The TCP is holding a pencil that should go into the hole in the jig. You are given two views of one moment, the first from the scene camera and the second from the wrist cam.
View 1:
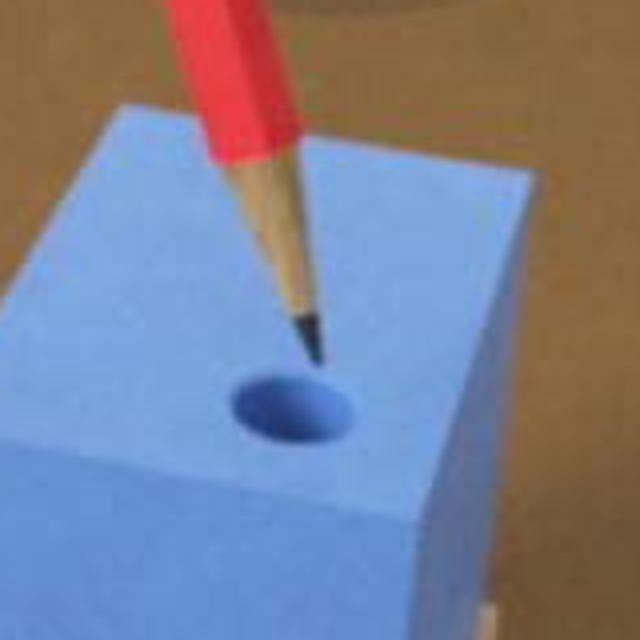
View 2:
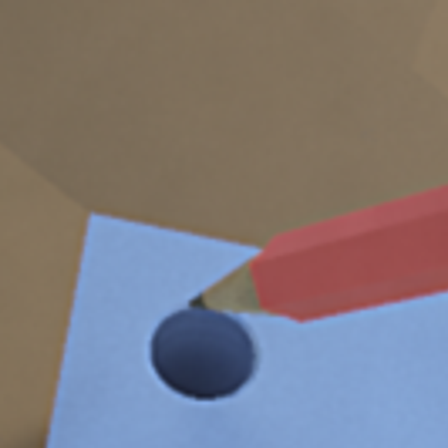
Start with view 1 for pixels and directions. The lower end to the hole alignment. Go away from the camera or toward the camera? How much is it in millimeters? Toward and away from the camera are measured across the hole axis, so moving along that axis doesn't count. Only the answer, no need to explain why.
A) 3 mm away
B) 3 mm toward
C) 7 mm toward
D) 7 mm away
A
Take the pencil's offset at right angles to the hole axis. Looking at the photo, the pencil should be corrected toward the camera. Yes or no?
No
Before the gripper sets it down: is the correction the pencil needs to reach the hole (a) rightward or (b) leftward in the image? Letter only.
b
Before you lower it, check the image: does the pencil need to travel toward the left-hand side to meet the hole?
Yes
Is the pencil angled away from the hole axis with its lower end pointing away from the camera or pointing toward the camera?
toward
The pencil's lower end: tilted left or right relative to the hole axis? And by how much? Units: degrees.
right, 20.3 deg
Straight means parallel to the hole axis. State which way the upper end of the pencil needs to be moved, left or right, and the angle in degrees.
Right, 20.3 degrees
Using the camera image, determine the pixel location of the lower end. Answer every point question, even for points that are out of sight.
(319, 365)
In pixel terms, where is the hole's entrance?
(296, 406)
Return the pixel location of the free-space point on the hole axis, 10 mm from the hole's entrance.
(304, 310)
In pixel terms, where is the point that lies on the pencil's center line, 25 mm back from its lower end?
(240, 92)
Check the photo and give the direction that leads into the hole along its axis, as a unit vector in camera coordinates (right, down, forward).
[-0.04, 0.89, 0.45]
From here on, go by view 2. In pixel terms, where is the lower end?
(192, 303)
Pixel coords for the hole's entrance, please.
(203, 351)
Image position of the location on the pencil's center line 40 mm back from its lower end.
(407, 249)
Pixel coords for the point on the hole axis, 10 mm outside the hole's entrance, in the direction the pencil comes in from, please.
(214, 312)
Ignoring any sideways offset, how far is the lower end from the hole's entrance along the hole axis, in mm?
6 mm
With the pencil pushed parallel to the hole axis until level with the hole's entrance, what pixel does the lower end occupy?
(186, 328)
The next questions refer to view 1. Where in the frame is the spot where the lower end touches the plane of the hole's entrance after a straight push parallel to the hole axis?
(314, 424)
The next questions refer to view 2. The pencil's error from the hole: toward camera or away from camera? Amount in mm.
Away from camera, 2 mm.
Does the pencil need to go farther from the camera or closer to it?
Closer to the camera, by 2 mm.
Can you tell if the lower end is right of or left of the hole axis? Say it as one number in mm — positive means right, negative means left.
-2
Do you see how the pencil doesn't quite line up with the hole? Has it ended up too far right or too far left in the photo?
It's ended up too far left.
